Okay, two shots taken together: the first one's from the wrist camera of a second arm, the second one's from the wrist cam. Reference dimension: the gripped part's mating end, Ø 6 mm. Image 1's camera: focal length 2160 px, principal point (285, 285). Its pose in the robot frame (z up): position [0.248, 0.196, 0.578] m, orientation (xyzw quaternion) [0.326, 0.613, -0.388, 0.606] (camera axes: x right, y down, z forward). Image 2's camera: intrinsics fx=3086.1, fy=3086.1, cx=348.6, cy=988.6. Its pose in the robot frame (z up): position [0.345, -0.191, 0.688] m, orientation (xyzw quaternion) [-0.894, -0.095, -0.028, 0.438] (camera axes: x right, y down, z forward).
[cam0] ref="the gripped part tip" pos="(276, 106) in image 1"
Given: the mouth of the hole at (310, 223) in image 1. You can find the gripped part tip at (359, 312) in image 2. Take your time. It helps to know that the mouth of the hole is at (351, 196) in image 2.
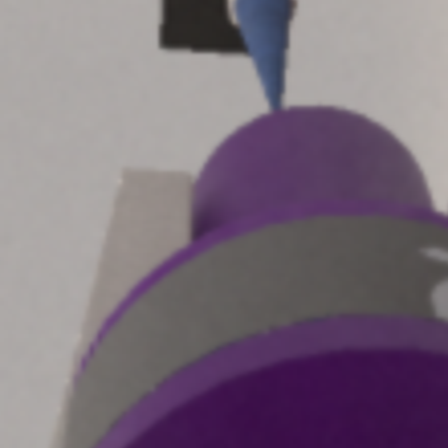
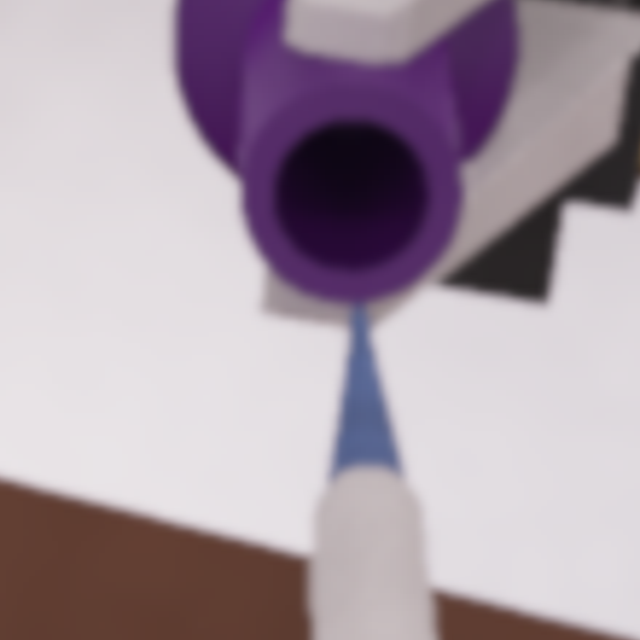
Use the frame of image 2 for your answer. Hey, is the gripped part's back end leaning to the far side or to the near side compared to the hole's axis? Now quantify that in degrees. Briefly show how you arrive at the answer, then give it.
If it were straight, the gripped part would be seen about 21° from end-on
It's seen about 20° from end-on
Its back end leans 21 - 20 = 1° to the near side, so its tip points to the far side
=> near side, 1 degree

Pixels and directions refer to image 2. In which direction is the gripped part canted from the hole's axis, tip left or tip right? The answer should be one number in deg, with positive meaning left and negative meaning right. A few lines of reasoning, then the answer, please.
Tip at (359, 312)
50 mm back along its center line: (372, 602)
If it were straight, that would be at (371, 608)
The difference has a component of 0.9 px right
At about 16.51 px/mm, that's 0.9 / 16.51 = 0.1 mm
Its back end leans asin(0.1 / 50) = 0° that way
=> 0

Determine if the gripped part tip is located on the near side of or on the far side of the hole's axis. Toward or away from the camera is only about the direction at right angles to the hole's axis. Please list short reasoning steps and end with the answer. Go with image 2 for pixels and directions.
Image 2: tip at (359, 312), hole at (351, 196)
Image 1: tip at (276, 106), hole at (310, 223)
Let g be the gap along the axis, d the offset away from image 2's camera, and s the offset to the right in image 2
s ≈ 0.3 mm
In image 2 it looks 8.4 mm out along the axis: 0.32 g + 0.95 d = 8.4
In image 1 it looks 10.8 mm out along the axis: 0.34 g - 0.34 d - 0.88 s = 10.8
Solving: g = 31.0 mm, d = -1.6 mm
=> near side
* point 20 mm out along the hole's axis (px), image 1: (299, 144)
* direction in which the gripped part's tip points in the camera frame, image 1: [0.04, 0.36, -0.93]
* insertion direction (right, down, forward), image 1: [0.04, 0.36, -0.93]
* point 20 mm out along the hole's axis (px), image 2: (354, 280)
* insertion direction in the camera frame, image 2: [-0.01, -0.54, 0.84]
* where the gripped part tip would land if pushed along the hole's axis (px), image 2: (353, 177)
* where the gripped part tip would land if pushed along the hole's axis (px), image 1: (289, 222)

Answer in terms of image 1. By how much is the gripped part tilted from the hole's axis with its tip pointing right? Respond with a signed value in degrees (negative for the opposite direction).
0
